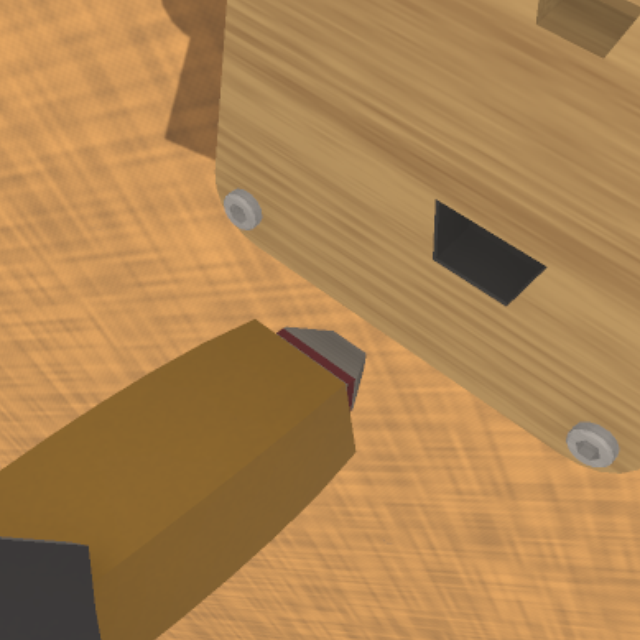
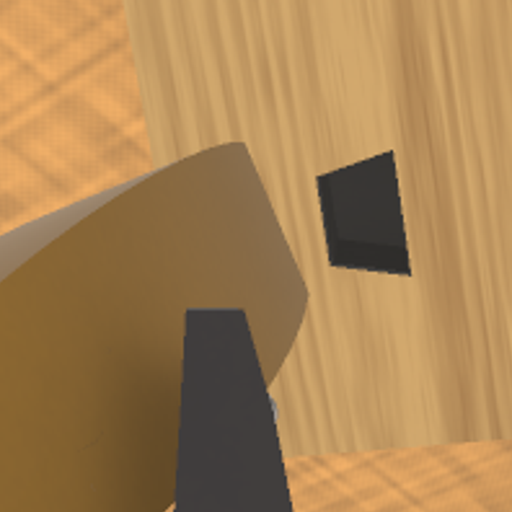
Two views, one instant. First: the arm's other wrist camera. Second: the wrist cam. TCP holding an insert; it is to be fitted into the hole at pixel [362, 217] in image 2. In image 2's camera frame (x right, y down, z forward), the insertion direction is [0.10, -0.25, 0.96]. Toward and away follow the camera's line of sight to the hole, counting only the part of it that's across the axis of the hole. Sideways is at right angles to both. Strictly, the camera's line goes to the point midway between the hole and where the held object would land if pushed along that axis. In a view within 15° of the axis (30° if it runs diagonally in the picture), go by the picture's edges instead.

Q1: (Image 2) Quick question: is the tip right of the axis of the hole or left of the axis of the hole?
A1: left

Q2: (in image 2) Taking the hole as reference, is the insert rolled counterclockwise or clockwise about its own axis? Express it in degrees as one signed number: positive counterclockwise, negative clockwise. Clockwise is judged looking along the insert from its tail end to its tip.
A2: +16.3

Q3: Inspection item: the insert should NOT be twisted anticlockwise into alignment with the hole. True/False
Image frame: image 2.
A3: True

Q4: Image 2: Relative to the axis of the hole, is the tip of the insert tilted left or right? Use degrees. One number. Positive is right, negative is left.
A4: +8.9

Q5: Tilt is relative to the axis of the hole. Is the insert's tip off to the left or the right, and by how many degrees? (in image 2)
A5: The right, 8.9°

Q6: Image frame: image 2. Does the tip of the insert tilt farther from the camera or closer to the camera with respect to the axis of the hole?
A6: farther

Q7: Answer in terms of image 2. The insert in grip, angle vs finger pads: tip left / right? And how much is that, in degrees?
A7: right, 13.1°

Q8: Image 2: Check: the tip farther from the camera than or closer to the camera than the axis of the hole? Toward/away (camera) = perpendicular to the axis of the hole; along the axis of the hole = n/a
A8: closer

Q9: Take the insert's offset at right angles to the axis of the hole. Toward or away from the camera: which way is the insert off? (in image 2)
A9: Toward the camera
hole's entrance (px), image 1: [479, 258]
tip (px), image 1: [351, 351]
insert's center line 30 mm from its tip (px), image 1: [130, 514]
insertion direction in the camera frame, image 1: [0.68, -0.60, 0.41]
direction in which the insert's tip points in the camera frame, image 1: [0.78, -0.56, 0.27]
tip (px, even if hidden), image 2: [241, 222]
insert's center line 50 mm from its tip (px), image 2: [9, 415]
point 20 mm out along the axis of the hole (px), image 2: [344, 302]
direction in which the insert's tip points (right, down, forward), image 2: [0.22, -0.12, 0.97]
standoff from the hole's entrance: 12 mm
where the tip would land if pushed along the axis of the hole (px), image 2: [261, 176]
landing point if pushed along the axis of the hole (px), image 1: [416, 287]

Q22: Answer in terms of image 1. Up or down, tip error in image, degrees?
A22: Down 6.7°
